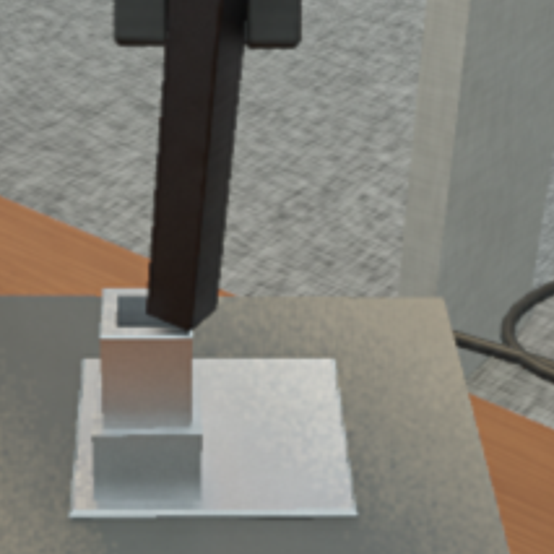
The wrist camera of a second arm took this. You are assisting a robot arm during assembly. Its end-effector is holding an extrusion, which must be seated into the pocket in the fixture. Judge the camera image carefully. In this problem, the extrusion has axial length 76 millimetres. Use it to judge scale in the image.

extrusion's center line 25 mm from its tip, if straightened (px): [182, 189]
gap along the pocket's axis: 3 mm
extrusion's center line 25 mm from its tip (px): [192, 192]
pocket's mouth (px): [146, 311]
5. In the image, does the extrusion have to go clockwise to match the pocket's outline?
No.
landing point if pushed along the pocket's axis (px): [181, 323]
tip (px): [181, 310]
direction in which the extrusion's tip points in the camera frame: [-0.11, 0.80, 0.59]
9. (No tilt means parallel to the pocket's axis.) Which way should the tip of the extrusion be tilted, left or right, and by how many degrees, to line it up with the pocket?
Right, 3.9 degrees
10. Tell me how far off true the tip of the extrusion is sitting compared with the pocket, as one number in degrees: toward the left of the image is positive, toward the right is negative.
3.9°
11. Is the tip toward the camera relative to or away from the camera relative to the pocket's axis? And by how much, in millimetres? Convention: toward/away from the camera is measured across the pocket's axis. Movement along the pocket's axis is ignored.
toward, 4 mm
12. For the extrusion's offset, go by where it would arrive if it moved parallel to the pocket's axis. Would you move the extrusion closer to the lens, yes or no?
No
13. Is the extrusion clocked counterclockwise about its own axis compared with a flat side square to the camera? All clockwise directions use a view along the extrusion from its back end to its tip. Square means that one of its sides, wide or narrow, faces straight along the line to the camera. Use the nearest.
no
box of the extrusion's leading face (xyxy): [143, 289, 218, 332]
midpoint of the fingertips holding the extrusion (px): [207, 45]
